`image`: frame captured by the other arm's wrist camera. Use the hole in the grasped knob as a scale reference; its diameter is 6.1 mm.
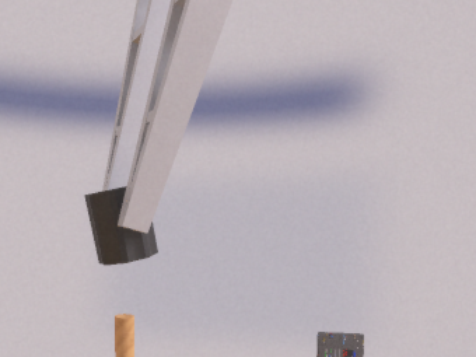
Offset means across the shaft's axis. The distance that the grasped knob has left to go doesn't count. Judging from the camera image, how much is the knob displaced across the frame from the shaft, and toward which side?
1.2 mm toward the right
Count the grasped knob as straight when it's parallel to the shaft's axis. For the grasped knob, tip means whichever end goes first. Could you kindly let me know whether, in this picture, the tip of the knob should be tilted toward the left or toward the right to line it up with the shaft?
The tip should be tilted toward the left.
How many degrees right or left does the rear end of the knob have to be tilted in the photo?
11° right.
